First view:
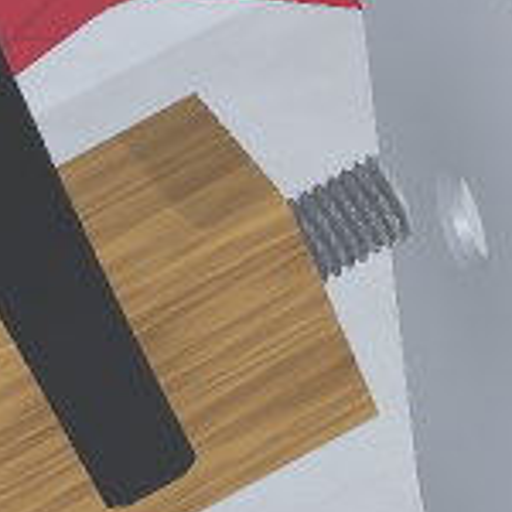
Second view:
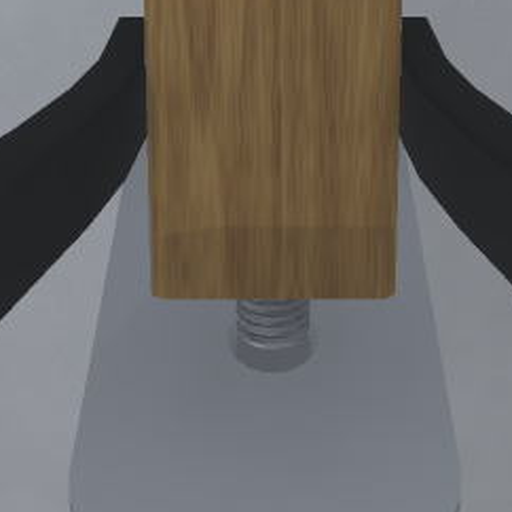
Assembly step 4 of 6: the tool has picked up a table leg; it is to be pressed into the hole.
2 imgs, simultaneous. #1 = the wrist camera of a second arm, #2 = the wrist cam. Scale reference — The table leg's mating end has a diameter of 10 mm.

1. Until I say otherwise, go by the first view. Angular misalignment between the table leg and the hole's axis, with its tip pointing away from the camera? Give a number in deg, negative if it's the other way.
-7.3
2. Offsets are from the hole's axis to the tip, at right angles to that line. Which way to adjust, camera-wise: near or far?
Far.
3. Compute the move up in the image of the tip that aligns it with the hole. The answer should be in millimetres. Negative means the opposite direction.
-5
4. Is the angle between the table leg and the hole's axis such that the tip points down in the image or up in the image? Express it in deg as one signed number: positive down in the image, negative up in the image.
-11.5
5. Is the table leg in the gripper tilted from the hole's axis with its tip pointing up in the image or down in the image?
up
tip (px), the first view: (394, 194)
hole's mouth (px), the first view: (460, 223)
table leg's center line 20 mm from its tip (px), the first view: (228, 283)
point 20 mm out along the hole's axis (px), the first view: (289, 275)
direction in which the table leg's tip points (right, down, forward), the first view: [0.87, -0.49, 0.10]
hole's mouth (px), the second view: (273, 337)
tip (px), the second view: (273, 330)
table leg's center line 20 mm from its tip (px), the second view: (273, 192)
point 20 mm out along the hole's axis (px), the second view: (271, 226)
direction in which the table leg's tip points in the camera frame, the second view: [0.00, 0.97, 0.25]
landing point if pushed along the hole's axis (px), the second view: (273, 368)
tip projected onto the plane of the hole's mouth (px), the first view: (455, 175)
